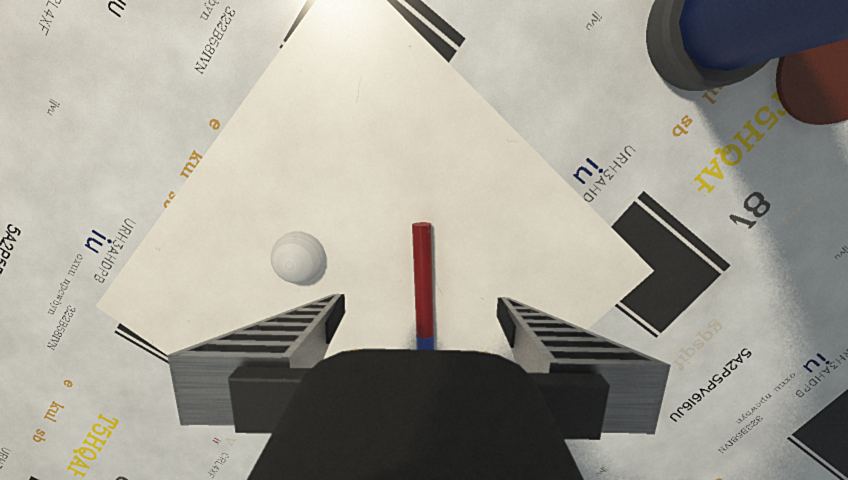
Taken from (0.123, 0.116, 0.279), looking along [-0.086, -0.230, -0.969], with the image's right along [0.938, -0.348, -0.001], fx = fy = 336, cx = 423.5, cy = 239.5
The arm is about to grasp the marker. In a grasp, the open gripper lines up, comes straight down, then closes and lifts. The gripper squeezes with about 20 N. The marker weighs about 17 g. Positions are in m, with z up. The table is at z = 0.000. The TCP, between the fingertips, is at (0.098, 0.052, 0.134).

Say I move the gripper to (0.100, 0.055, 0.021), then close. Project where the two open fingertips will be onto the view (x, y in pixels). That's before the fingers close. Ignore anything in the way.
(379, 238) and (468, 240)

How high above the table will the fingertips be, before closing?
0.021 m

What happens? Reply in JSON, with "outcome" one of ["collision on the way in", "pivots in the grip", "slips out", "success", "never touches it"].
{"outcome": "never touches it"}
